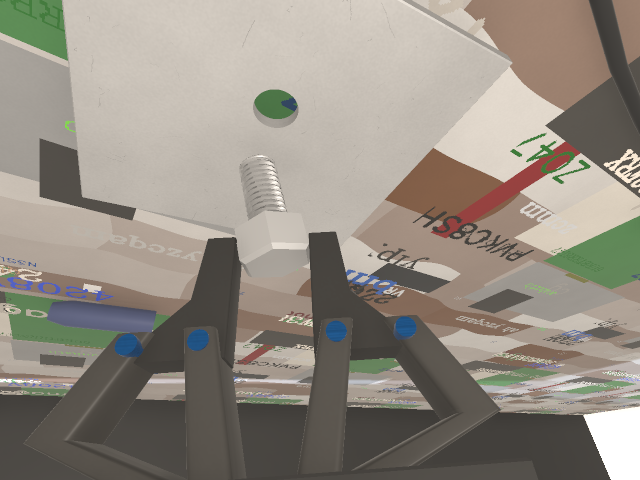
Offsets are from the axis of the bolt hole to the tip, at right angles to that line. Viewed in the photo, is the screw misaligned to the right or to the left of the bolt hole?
Left
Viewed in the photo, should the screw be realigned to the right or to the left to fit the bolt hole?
Right
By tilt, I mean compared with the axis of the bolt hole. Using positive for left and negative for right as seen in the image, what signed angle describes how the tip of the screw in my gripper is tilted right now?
12°
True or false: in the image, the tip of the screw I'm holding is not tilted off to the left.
False
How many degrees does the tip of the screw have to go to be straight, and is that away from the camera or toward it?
3°, away from the camera
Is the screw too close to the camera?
No.
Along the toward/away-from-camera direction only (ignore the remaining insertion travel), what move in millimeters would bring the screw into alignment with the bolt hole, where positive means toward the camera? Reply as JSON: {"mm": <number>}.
{"mm": 16.3}
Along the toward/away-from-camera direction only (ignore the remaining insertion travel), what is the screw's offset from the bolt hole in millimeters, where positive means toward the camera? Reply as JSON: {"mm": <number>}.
{"mm": -16.3}
